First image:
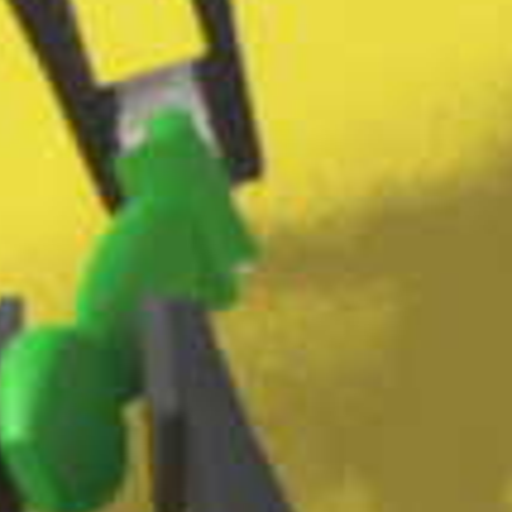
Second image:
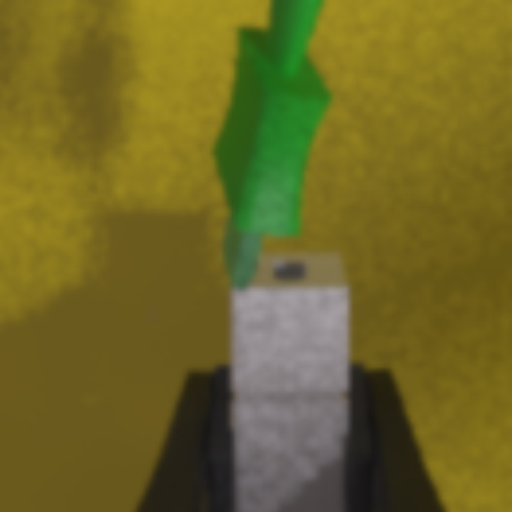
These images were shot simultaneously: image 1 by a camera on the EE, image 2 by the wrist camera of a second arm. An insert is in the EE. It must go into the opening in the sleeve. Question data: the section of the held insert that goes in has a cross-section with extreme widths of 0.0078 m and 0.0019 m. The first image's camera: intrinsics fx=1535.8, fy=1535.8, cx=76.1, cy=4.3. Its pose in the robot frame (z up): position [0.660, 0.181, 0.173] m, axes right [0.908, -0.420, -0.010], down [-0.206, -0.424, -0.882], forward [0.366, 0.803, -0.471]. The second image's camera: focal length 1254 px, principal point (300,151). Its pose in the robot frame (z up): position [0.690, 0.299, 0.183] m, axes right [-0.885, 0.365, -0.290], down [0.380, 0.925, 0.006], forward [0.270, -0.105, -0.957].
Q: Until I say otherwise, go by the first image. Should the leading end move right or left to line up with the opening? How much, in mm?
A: Left, 3.7 mm
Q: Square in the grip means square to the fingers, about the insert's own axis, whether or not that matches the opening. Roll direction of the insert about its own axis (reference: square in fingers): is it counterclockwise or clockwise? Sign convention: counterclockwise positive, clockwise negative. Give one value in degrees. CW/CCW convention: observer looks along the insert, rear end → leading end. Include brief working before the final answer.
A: Across its leading end, its midline runs from (201,140) to (226,189)
Square in the fingers, that would run from (213,138) to (214,191)
So it's rolled about 26° counterclockwise
So: +26
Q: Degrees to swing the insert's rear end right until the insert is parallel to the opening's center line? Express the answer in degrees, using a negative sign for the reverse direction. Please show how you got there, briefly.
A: Leading end at (214,165)
50 mm back along its center line: (89,375)
If it were straight, that would be at (281,494)
The difference has a component of 166.2 px left
At about 13.69 px/mm, that's 166.2 / 13.69 = 12.1 mm
Its rear end leans asin(12.1 / 50) = 14° that way, so its leading end points right
So: +14
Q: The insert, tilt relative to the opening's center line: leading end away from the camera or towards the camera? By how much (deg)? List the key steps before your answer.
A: Leading end at (214,165)
50 mm back along its center line: (89,375)
If it were straight, that would be at (281,494)
The difference has a component of 124.0 px towards the camera
At about 11.12 px/mm, that's 124.0 / 11.12 = 11.2 mm
Its rear end leans asin(11.2 / 50) = 13° that way, so its leading end points away from the camera
So: Away, 13°
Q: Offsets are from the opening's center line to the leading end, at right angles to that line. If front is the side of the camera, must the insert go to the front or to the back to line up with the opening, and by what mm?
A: To the back, 7.1 mm.
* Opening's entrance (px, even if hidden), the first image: (188,224)
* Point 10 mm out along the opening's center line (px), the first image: (196,276)
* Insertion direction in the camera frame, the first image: [-0.02, -0.39, 0.92]
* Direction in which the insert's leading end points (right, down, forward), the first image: [0.26, -0.21, 0.94]
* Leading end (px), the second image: (234,273)
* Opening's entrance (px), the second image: (289,270)
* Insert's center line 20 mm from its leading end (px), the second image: (283,52)
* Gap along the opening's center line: 1.0 mm
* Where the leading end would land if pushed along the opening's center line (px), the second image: (234,285)
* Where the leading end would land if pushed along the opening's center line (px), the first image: (213,160)
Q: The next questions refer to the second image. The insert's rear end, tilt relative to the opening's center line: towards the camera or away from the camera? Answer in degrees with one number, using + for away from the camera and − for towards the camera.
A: -15
